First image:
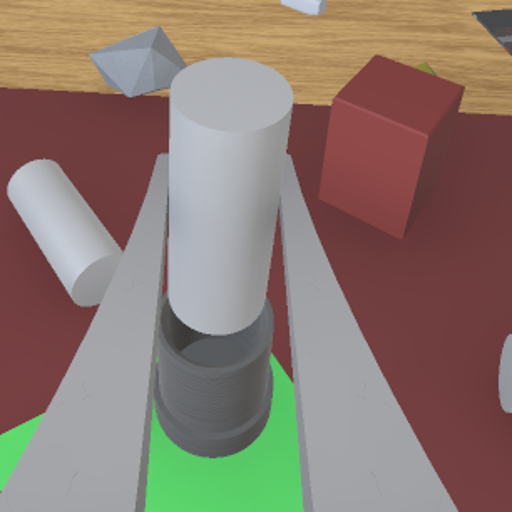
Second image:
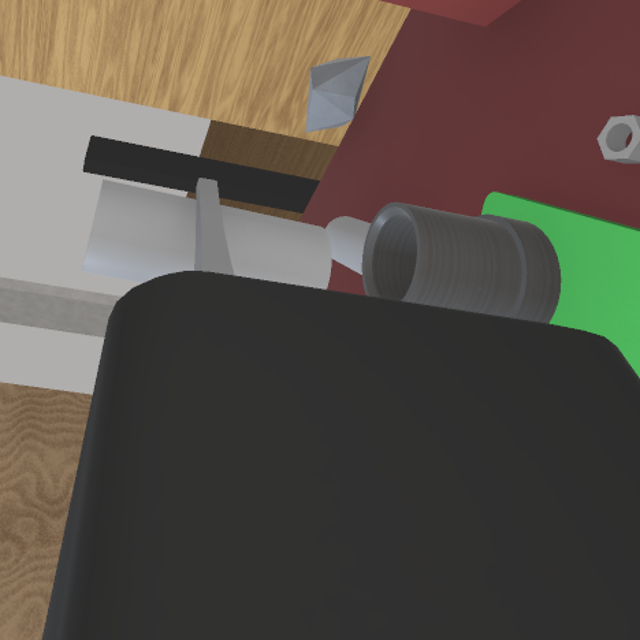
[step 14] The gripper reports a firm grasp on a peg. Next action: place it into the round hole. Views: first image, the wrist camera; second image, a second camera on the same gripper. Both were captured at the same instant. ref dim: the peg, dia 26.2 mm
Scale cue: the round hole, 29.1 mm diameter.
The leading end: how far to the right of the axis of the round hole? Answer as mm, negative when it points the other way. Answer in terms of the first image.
0.5
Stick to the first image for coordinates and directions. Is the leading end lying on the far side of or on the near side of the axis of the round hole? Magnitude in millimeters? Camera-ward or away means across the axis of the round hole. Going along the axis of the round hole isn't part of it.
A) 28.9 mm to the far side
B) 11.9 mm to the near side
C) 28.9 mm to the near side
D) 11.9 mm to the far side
B
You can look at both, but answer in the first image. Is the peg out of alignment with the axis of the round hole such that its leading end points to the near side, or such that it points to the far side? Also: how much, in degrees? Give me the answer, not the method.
0 degrees
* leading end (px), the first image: (217, 291)
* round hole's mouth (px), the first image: (214, 317)
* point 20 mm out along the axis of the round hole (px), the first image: (215, 275)
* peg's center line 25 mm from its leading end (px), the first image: (221, 227)
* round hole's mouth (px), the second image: (388, 257)
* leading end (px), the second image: (312, 269)
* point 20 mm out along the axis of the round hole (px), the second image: (330, 246)
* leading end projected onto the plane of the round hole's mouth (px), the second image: (399, 284)
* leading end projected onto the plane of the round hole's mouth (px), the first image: (215, 353)
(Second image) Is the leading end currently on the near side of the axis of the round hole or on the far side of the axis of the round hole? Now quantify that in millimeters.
8.9 mm to the near side
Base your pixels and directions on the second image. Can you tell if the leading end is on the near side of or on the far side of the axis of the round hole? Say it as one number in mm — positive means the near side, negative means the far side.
8.9
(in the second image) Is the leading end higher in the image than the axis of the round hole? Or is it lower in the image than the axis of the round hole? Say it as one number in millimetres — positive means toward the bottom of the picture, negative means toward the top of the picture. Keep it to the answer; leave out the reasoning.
8.0
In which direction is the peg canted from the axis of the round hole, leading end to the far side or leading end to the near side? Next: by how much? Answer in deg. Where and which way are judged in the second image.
1 degree to the far side
